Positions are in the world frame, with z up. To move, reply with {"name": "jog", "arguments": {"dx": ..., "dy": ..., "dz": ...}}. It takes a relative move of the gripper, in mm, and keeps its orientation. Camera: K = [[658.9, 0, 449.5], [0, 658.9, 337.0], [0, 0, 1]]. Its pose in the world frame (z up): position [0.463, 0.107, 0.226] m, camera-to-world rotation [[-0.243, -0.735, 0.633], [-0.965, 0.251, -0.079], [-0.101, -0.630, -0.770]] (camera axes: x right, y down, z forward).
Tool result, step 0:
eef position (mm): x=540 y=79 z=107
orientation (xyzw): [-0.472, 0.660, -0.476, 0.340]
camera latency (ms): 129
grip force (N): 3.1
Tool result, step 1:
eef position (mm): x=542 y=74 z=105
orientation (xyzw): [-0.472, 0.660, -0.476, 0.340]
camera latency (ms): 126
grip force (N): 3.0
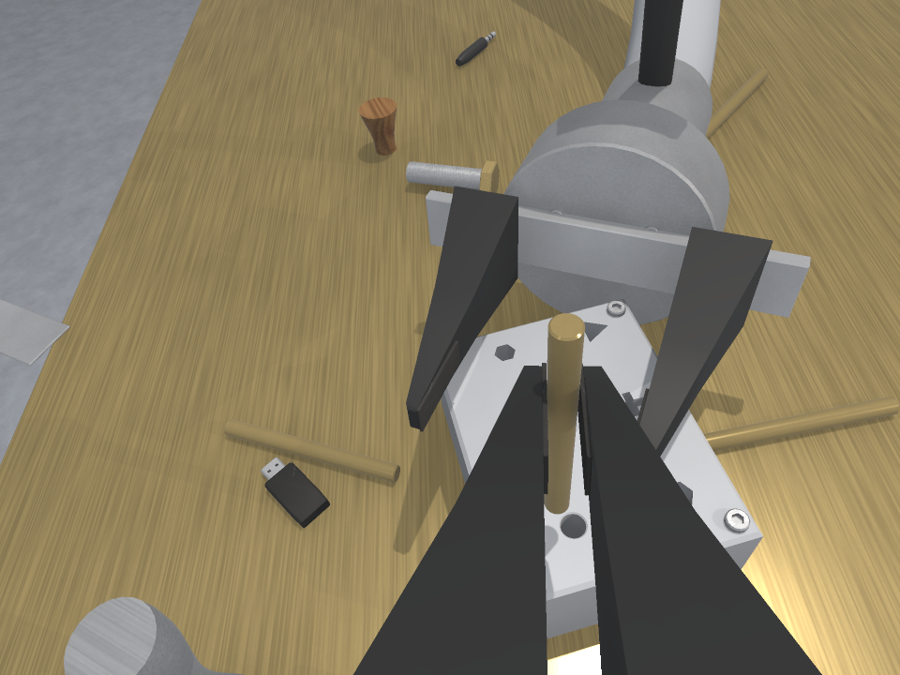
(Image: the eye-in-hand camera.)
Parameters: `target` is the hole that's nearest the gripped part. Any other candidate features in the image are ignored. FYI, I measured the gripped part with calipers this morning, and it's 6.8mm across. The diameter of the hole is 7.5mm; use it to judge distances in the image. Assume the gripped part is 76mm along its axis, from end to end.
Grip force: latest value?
3.0 N
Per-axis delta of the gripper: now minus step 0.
x=2 y=-5 z=-2
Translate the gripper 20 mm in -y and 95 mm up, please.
{"name": "jog", "arguments": {"dx": 0, "dy": -20, "dz": 95}}
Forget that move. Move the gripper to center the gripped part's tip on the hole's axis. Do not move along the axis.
{"name": "jog", "arguments": {"dx": -1, "dy": -5, "dz": 0}}
